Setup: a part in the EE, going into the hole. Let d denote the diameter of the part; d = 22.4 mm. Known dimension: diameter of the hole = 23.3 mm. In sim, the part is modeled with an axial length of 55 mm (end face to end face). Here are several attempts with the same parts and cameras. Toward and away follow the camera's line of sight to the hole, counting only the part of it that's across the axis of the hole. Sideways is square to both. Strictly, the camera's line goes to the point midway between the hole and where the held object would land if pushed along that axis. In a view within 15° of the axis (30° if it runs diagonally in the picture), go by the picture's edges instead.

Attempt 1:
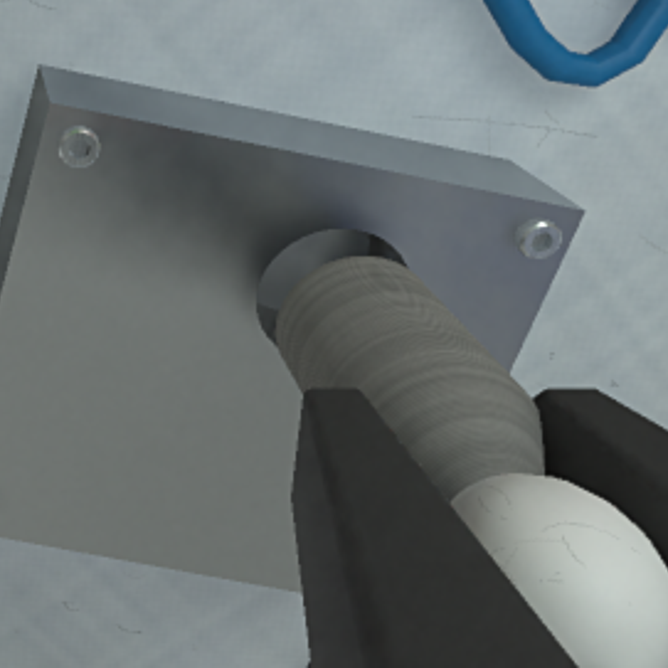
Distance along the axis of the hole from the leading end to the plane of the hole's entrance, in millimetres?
7.0 mm

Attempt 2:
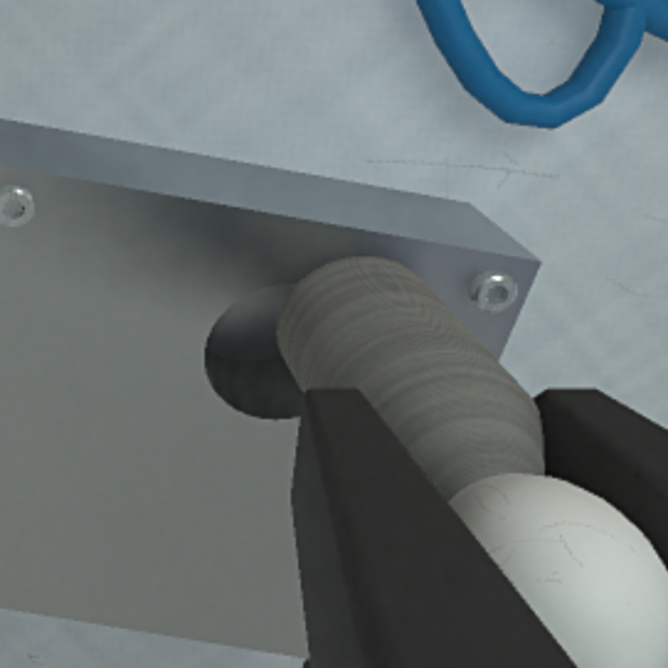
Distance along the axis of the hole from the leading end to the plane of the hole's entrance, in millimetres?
0.2 mm

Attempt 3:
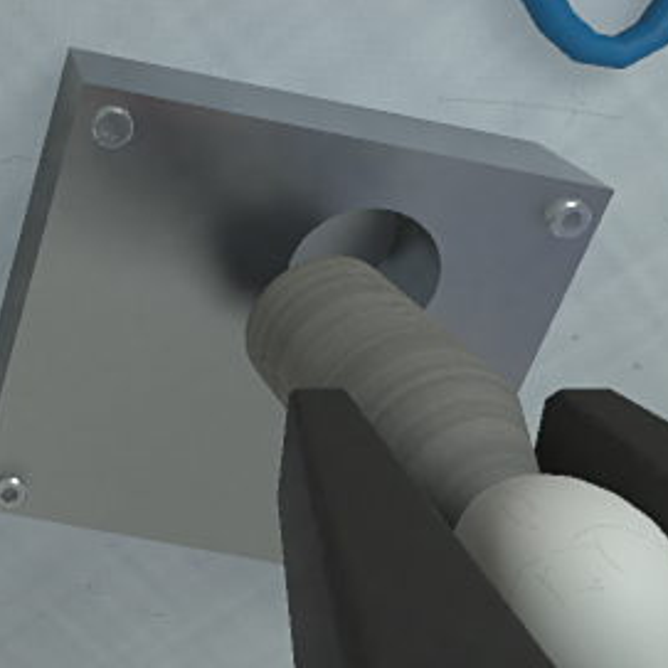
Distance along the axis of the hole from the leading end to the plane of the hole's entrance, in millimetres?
9.3 mm

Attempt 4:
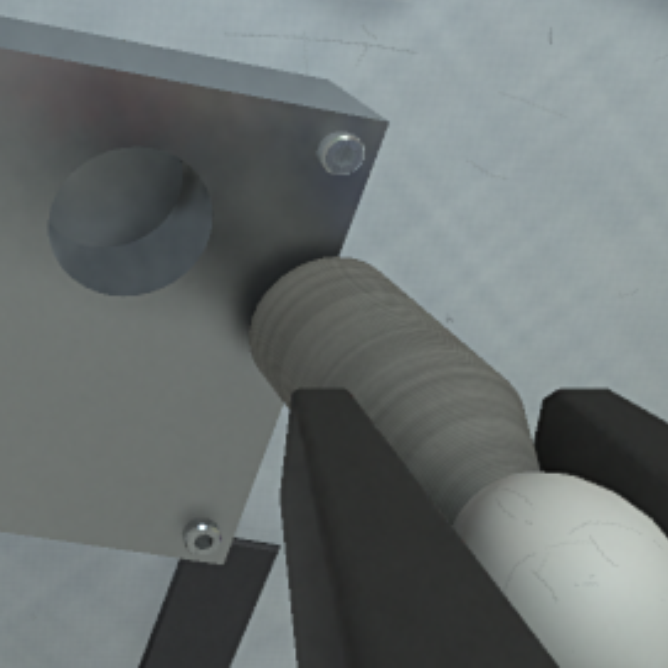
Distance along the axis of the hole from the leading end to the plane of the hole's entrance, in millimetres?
1.6 mm

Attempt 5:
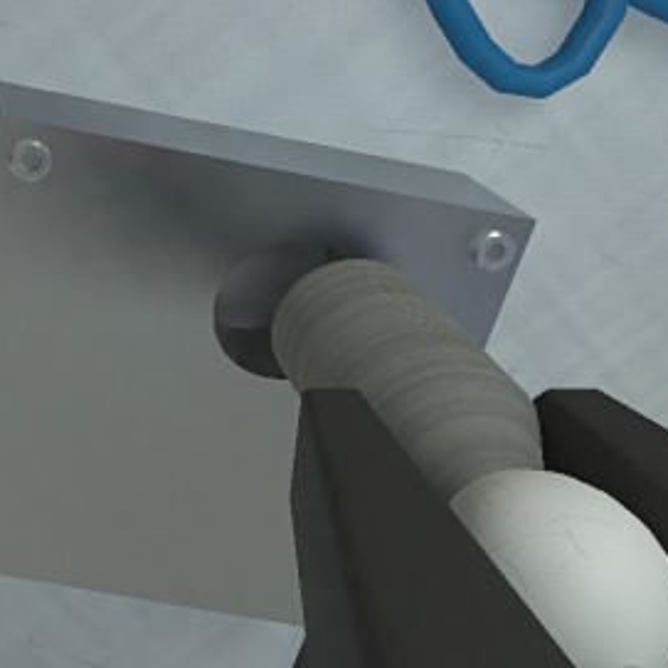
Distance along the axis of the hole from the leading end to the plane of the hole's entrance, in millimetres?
5.1 mm

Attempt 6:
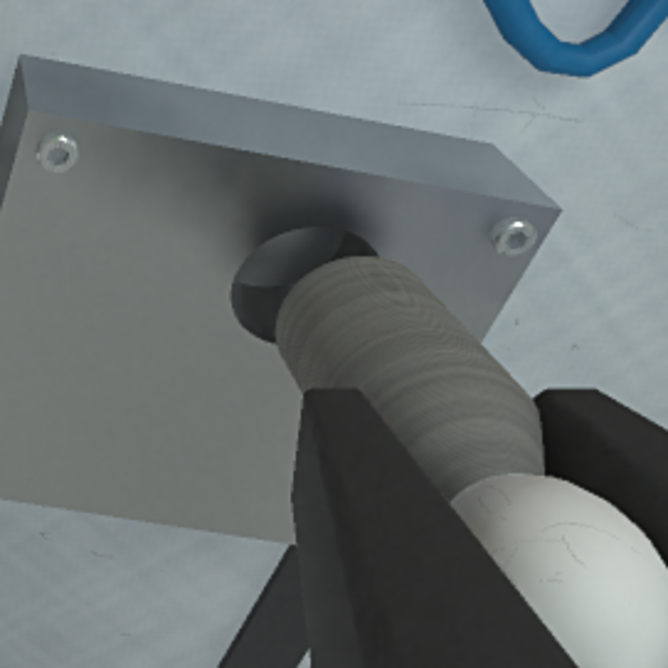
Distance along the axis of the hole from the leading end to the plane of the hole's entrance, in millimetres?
9.0 mm

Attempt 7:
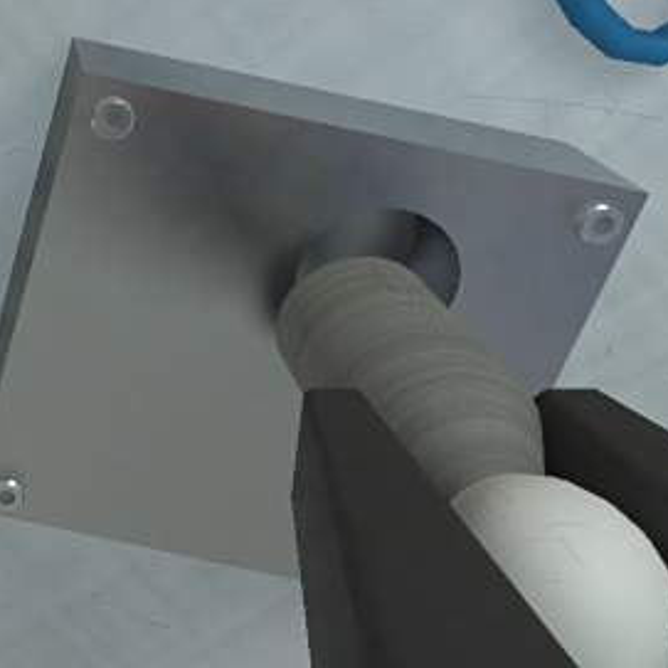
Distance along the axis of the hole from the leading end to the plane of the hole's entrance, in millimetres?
3.3 mm

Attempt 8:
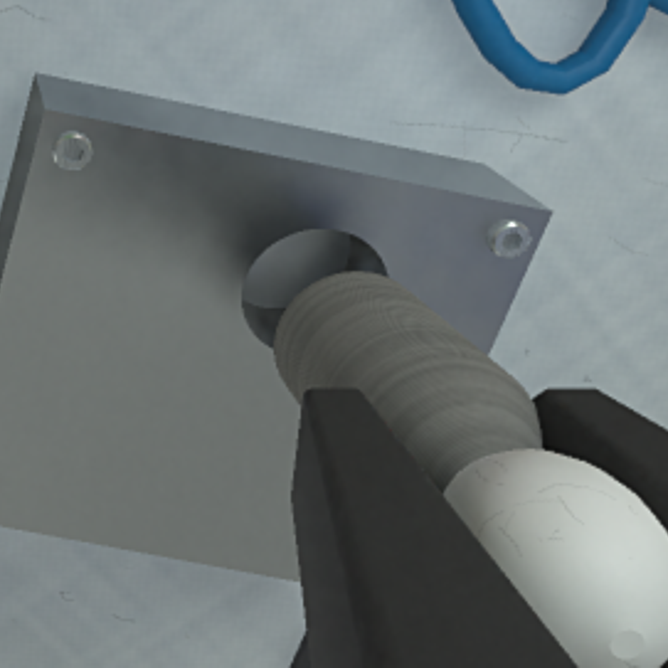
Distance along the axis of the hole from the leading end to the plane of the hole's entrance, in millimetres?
13.5 mm
